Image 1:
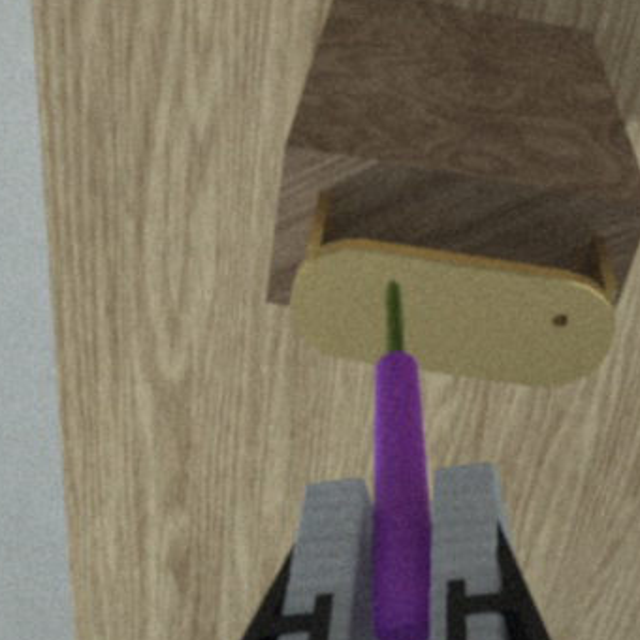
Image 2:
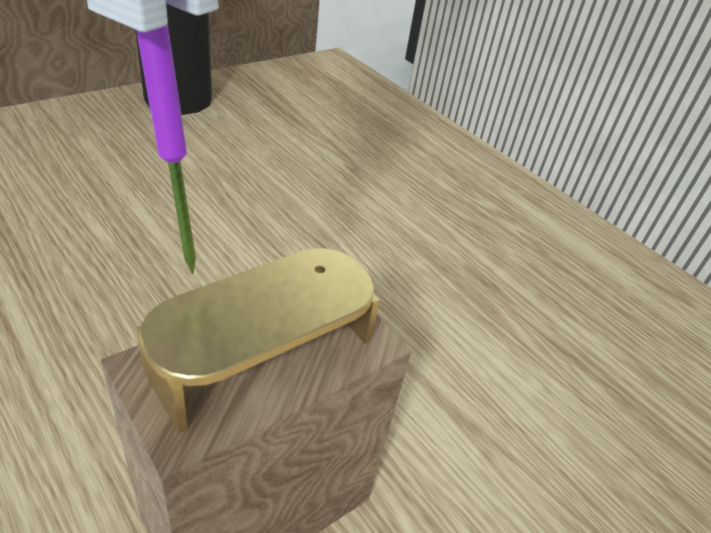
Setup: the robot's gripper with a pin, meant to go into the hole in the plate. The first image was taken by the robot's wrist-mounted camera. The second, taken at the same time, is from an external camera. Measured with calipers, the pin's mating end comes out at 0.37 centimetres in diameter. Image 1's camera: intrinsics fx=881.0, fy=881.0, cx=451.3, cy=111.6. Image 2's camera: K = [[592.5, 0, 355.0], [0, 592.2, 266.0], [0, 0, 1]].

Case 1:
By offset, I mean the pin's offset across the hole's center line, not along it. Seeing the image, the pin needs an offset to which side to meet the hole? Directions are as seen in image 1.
The right

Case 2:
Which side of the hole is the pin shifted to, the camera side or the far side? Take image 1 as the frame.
The camera side, 21 mm.

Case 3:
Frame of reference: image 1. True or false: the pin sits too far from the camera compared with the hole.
False

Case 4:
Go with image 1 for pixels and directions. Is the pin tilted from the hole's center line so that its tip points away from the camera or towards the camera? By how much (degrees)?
Away, 15 degrees

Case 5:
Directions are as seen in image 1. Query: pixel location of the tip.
[392, 280]

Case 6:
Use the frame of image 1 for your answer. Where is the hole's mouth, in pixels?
[559, 320]

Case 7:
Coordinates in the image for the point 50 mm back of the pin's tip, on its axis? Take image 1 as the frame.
[397, 400]

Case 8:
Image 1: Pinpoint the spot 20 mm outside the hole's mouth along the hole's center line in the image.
[569, 380]

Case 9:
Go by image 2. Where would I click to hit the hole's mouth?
[320, 269]

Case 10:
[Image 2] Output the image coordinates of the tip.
[192, 273]

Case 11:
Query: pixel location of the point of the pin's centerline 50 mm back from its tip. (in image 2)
[167, 120]

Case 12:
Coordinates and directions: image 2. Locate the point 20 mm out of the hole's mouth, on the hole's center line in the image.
[325, 226]

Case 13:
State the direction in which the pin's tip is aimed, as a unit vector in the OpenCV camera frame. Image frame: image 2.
[0.01, 0.88, 0.47]

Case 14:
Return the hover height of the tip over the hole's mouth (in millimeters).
8 mm

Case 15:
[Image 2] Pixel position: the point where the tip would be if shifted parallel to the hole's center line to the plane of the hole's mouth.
[194, 291]

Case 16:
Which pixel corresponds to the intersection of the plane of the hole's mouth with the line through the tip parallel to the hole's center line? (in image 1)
[394, 258]
